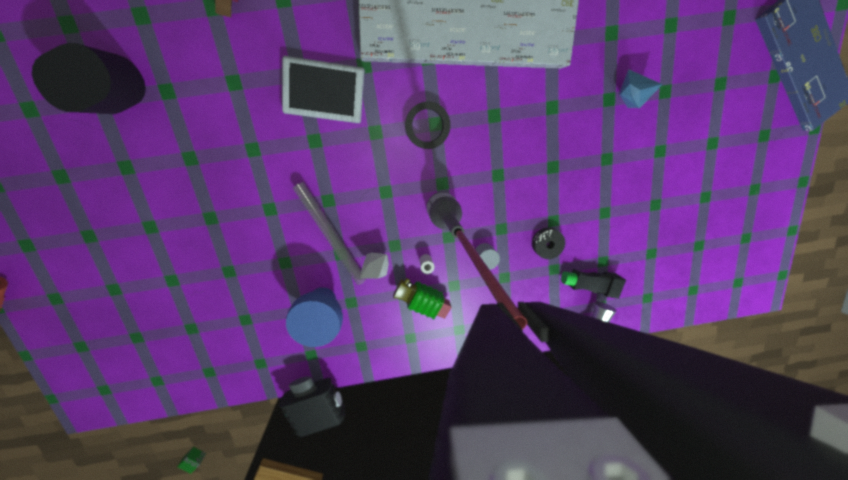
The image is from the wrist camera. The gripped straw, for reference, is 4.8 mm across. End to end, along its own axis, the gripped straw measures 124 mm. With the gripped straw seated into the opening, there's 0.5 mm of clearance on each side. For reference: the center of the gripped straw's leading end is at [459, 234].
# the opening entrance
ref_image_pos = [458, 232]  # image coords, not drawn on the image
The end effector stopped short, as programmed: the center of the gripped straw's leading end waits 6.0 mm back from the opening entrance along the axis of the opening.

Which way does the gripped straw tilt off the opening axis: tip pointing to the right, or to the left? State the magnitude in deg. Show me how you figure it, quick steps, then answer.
Tip at [459, 234]
50 mm back along its center line: [473, 255]
If it were straight, that would be at [478, 262]
The difference has a component of 4.9 px to the left
At about 1.93 px/mm, that's 4.9 / 1.93 = 2.5 mm
Its back end leans asin(2.5 / 50) = 3° that way, so its tip points to the right
Answer: 3 deg right
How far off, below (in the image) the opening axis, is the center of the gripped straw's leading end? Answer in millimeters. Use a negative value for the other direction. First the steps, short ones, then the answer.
Tip at [459, 234], opening at [458, 232]
Gap along the axis ≈ 6.0 mm
Pushed straight in, it lands at [458, 231]
Its miss has a component of 0.6 px toward the top of the picture
Scale that way ≈ 1.44 px/mm
Offset = 0.6 / 1.44 = 0.4 mm
Answer: -0.4
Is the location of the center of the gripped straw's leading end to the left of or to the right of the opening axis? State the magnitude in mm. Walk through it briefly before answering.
Tip at [459, 234], opening at [458, 232]
Gap along the axis ≈ 6.0 mm
Pushed straight in, it lands at [458, 231]
Its miss has a component of 0.0 px to the right
Scale that way ≈ 1.48 px/mm
Offset = 0.0 / 1.48 = 0.0 mm
Answer: 0.0 mm
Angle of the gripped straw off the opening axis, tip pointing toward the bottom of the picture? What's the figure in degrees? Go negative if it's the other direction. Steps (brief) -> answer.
Tip at [459, 234]
50 mm back along its center line: [473, 255]
If it were straight, that would be at [478, 262]
The difference has a component of 7.3 px toward the top of the picture
At about 1.83 px/mm, that's 7.3 / 1.83 = 4.0 mm
Its back end leans asin(4.0 / 50) = 5° that way, so its tip points toward the bottom of the picture
Answer: 5
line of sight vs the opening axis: 20 deg
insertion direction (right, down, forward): [-0.09, -0.31, 0.95]
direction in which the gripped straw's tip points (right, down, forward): [-0.04, -0.23, 0.97]
